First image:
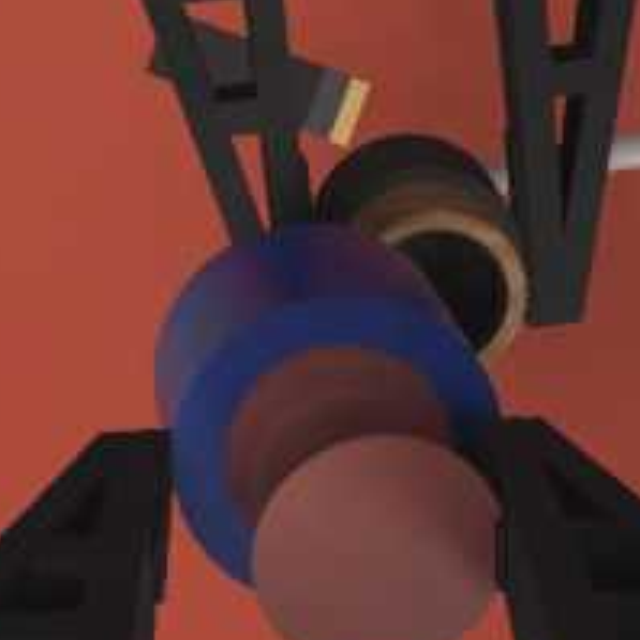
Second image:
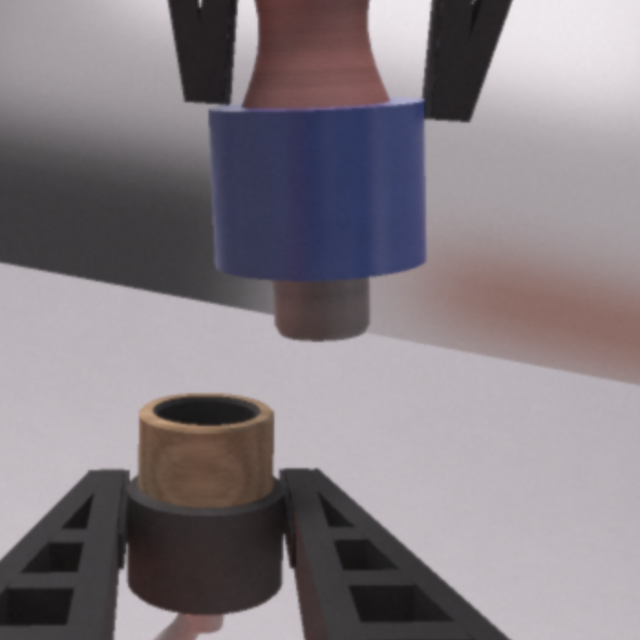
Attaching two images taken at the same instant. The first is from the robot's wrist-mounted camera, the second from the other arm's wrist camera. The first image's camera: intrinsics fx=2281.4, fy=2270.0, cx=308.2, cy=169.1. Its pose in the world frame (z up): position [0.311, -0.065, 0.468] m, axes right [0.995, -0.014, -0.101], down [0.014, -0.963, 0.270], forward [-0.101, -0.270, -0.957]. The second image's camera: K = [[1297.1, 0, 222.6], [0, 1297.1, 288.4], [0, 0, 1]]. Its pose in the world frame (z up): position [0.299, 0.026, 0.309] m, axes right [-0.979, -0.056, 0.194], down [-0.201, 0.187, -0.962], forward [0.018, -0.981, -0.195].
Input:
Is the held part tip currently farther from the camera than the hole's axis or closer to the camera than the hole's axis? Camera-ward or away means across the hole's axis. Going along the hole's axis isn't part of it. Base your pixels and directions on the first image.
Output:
closer
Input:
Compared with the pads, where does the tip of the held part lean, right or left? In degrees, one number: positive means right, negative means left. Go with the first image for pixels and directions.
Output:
-6.5
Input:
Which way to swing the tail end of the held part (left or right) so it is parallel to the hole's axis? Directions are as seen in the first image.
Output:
left
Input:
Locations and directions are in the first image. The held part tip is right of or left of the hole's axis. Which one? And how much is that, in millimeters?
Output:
14 mm left
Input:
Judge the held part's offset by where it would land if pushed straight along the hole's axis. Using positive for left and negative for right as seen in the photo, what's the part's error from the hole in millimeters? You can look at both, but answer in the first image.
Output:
+14 mm
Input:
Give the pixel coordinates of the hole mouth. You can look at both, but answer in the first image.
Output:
[436, 298]
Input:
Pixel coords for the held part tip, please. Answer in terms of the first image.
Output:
[291, 334]
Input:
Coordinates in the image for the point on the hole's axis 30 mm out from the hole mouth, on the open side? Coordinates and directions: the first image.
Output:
[484, 414]
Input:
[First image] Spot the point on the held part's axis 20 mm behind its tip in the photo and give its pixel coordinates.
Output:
[323, 414]
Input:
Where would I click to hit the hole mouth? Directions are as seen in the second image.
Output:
[206, 410]
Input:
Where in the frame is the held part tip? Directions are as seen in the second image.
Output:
[322, 331]
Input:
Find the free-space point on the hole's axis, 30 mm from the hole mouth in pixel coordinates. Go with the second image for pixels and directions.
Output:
[209, 179]
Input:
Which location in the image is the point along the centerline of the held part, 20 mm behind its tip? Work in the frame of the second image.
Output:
[317, 174]
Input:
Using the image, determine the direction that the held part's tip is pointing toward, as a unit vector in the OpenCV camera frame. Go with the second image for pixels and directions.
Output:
[0.04, 0.98, 0.19]
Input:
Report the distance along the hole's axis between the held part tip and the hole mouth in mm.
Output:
11 mm
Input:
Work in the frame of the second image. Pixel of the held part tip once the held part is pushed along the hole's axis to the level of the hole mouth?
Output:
[320, 415]
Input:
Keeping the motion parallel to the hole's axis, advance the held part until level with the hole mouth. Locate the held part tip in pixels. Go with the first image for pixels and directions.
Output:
[283, 295]
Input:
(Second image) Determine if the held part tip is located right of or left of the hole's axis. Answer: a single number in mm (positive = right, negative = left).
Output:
15
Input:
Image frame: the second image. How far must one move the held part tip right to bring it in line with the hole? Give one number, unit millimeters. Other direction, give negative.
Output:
-15
